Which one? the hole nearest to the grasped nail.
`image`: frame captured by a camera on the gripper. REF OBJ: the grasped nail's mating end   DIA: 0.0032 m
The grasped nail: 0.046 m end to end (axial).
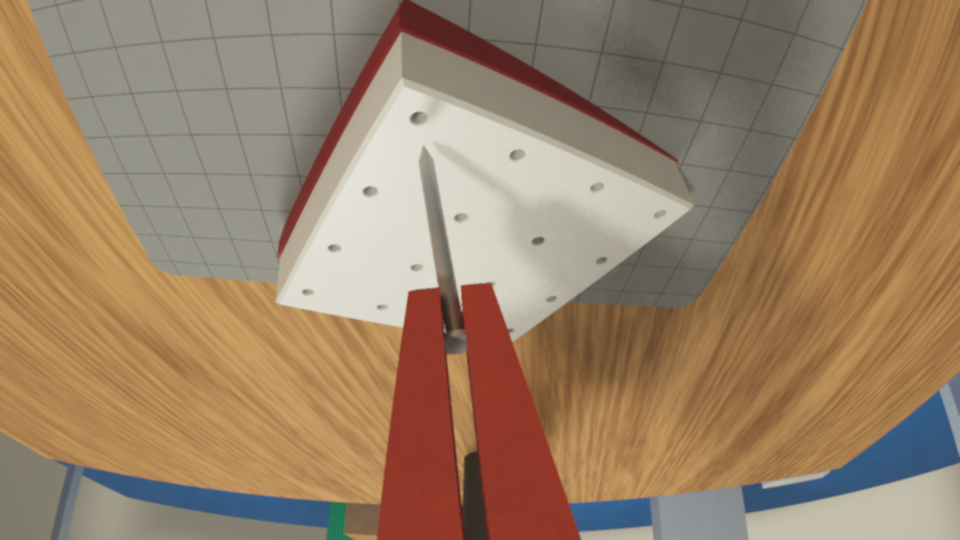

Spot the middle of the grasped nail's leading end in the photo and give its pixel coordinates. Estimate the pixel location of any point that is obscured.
(423, 145)
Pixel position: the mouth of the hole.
(419, 118)
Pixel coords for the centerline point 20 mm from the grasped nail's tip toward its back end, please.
(435, 219)
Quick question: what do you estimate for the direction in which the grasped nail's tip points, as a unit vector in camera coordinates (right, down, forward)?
[-0.18, -0.83, 0.53]
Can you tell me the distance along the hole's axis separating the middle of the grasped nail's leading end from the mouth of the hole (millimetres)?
4 mm
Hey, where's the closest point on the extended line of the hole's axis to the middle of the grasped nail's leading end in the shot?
(419, 130)
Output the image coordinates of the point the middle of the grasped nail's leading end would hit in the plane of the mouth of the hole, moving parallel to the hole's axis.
(422, 134)
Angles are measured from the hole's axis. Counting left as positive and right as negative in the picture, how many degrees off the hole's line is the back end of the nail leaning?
-4°
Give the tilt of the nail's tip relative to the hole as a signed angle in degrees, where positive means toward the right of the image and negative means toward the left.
-4°
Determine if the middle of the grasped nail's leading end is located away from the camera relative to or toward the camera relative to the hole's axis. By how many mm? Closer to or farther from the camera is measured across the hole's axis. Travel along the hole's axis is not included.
Away, 4 mm
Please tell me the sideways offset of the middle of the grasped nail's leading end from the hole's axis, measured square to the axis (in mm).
4 mm
